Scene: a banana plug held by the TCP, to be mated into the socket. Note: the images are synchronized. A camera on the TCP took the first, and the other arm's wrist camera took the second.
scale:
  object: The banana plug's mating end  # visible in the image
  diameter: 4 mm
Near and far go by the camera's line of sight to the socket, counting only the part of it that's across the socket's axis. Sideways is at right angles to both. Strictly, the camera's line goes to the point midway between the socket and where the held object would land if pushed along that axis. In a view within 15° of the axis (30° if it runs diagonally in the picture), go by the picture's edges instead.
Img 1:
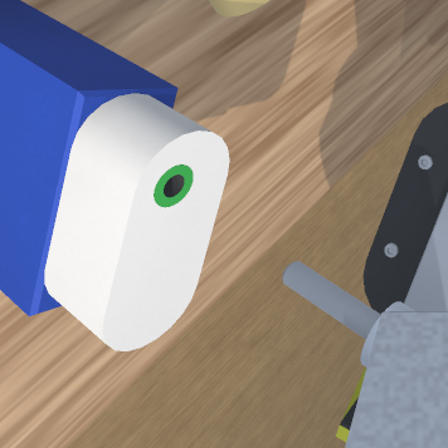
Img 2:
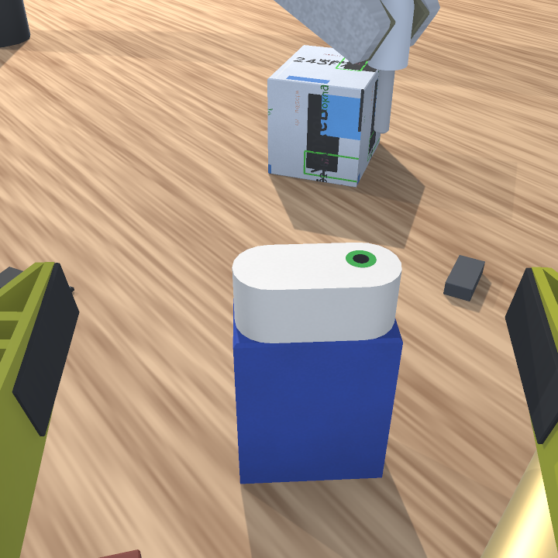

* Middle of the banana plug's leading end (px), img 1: (289,270)
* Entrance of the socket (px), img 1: (174,185)
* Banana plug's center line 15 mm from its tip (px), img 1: (366,322)
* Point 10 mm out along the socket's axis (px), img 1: (210,209)
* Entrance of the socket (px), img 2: (360,258)
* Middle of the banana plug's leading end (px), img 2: (381,131)
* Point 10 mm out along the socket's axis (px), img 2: (363,229)
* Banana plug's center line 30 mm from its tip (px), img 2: (392,13)
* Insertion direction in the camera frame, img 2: [0.00, 0.81, 0.59]
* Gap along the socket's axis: 35.5 mm
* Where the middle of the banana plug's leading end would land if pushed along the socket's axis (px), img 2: (369,243)
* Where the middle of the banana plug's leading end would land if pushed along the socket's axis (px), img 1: (142,173)
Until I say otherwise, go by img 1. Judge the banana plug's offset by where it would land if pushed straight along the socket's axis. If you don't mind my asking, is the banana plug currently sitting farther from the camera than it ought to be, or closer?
closer
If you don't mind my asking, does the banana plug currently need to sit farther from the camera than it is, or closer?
farther
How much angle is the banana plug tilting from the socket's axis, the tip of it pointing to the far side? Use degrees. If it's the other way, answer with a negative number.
-1
